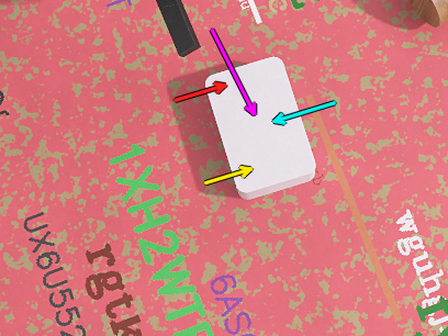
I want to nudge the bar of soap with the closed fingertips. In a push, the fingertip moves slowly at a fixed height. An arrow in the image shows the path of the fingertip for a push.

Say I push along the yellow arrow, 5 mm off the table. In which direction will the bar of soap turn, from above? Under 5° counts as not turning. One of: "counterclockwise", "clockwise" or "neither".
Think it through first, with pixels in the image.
The push goes from (205, 182) to (250, 169).
In the image, it goes mostly right.
The center of mass is at (260, 128).
The push's line passes below the center of mass.
Pushing right, below the center of mass, turns it counterclockwise.
Answer: counterclockwise
